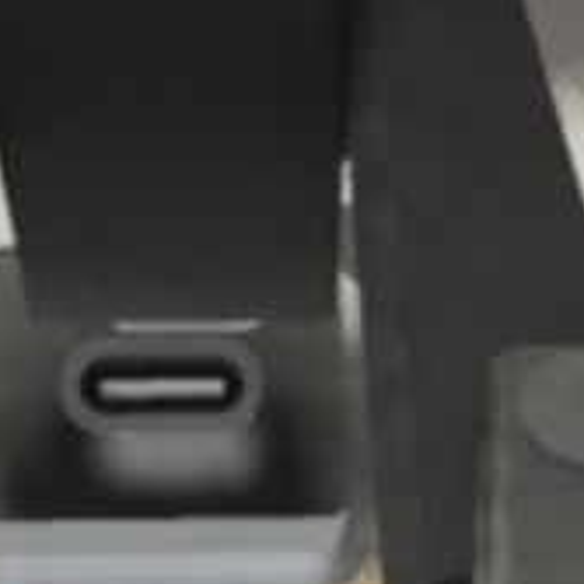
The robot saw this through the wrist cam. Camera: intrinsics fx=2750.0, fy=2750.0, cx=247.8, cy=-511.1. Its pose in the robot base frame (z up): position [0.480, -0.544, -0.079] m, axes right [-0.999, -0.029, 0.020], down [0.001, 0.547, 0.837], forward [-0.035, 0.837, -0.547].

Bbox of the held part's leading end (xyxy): [107, 283, 266, 332]
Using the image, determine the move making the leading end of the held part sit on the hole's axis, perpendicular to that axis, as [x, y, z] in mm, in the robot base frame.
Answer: [1.3, 0.0, 1.0]
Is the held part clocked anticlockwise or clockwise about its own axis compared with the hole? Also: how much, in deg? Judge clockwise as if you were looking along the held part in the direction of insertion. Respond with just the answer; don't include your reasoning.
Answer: 1 degree clockwise
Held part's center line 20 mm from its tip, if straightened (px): [191, 175]
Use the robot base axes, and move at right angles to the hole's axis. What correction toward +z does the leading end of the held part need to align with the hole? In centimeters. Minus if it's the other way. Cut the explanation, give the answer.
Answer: 0.10
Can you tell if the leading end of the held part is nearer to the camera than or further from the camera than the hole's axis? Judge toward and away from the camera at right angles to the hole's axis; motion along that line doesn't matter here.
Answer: Further
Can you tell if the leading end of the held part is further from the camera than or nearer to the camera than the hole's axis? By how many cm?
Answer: 0.10 cm further
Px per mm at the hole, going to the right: 18.4
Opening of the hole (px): [161, 384]
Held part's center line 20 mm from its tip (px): [175, 161]
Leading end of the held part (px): [186, 307]
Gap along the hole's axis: 1.08 cm
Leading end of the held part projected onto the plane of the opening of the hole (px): [184, 366]
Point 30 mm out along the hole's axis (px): [163, 202]
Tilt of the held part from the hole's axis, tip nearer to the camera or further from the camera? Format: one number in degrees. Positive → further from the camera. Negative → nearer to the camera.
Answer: -2
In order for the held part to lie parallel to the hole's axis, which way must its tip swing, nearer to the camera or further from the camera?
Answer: Further
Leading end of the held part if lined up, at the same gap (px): [162, 326]
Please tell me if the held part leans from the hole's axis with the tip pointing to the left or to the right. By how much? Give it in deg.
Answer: 2 degrees right
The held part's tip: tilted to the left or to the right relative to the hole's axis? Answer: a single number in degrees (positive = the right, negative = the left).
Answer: 2
